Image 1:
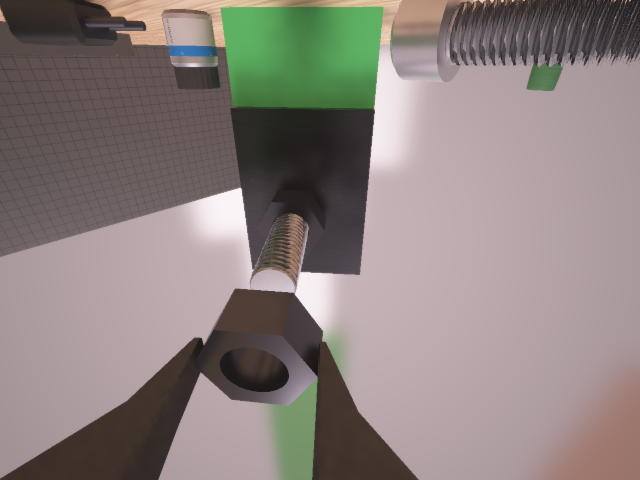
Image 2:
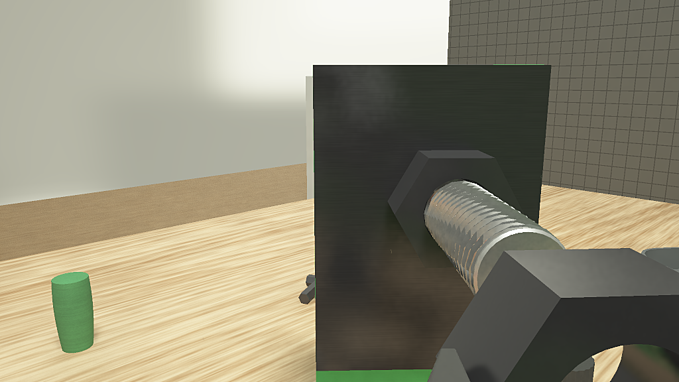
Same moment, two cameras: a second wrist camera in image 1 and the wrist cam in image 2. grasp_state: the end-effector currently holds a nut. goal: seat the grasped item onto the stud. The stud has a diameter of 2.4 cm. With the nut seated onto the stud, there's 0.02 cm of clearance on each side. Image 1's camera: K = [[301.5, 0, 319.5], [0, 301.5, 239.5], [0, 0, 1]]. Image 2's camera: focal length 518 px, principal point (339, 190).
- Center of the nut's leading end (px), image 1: (268, 326)
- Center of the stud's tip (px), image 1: (272, 287)
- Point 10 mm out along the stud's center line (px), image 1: (268, 301)
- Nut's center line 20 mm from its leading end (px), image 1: (254, 370)
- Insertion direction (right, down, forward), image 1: [0.07, -0.51, 0.86]
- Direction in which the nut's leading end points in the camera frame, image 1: [0.10, -0.52, 0.85]
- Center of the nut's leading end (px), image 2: (557, 351)
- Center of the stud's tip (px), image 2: (523, 277)
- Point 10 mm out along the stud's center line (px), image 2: (541, 294)
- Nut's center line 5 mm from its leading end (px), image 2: (571, 366)
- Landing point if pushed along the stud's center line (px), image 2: (504, 290)
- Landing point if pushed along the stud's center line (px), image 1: (280, 282)
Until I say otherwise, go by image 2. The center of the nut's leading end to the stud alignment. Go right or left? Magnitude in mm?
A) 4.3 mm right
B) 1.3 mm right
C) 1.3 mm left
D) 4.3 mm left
A
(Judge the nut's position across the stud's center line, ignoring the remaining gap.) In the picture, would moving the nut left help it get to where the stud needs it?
No
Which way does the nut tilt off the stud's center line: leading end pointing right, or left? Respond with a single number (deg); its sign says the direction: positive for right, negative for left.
-2
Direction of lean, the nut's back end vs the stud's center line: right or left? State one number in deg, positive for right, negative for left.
+2
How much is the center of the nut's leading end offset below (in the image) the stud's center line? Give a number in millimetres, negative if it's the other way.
+3.2
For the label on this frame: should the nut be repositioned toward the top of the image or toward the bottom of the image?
Top
